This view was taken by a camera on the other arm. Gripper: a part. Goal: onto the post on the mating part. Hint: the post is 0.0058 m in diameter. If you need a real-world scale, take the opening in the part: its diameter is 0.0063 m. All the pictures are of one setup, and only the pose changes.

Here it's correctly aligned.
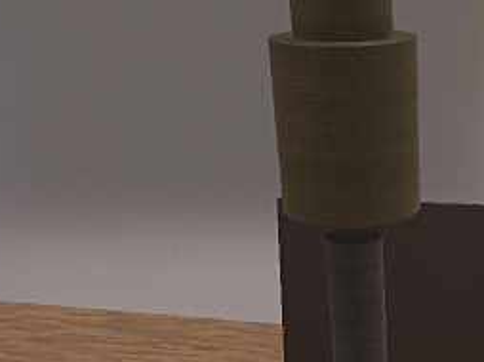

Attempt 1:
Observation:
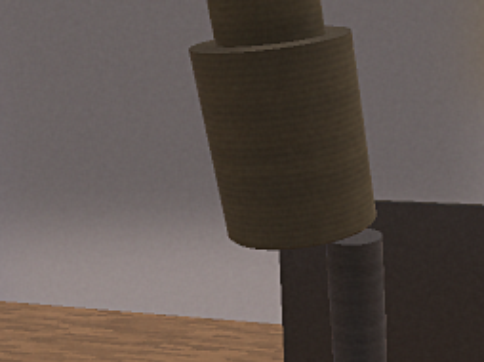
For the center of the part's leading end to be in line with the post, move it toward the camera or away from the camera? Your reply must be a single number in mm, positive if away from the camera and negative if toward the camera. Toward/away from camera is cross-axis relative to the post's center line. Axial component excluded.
8
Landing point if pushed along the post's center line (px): [306, 263]

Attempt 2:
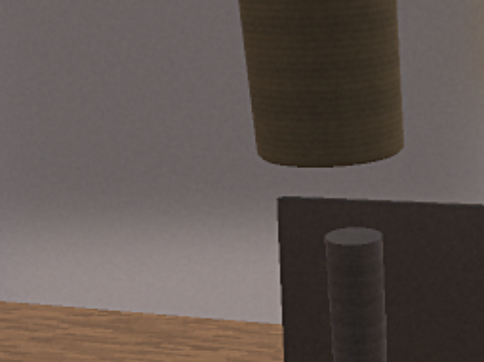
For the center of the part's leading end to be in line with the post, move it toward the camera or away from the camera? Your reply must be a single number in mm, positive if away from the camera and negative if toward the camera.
3
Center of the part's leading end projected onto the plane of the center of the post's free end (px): [337, 247]

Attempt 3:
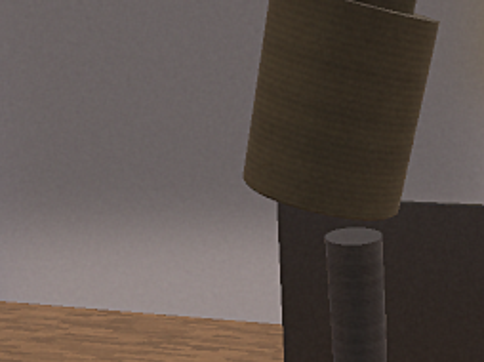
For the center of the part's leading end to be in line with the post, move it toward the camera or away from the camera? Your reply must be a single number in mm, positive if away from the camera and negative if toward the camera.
11
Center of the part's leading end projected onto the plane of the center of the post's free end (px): [326, 274]

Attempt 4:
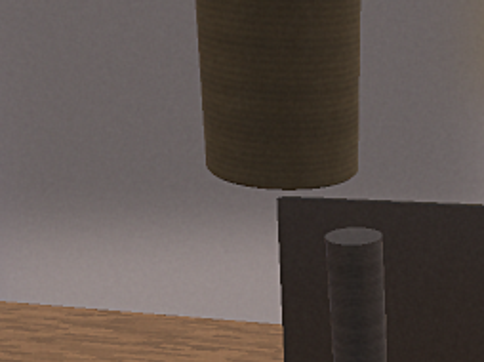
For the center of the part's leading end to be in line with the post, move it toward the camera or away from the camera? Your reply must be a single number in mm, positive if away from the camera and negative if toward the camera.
6
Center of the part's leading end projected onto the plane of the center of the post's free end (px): [291, 257]

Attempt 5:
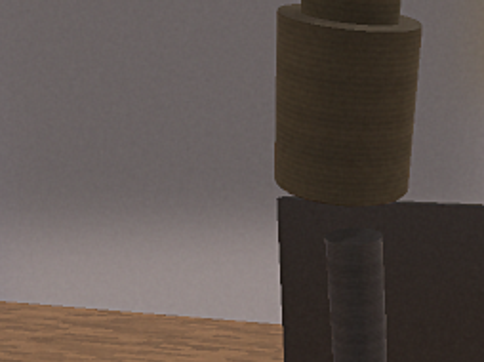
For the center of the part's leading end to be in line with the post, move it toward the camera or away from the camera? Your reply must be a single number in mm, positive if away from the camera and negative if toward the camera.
-4
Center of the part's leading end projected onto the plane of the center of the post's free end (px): [344, 224]

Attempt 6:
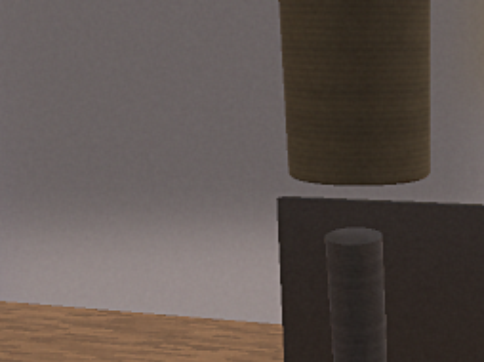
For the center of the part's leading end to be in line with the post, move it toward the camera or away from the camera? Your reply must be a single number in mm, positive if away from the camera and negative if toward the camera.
1
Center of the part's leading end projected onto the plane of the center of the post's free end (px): [363, 239]

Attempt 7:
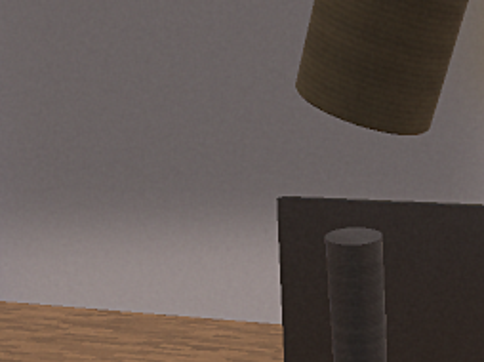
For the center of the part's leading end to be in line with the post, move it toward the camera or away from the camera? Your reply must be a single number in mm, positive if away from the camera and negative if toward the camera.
-3
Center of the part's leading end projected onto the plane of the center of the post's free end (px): [368, 226]
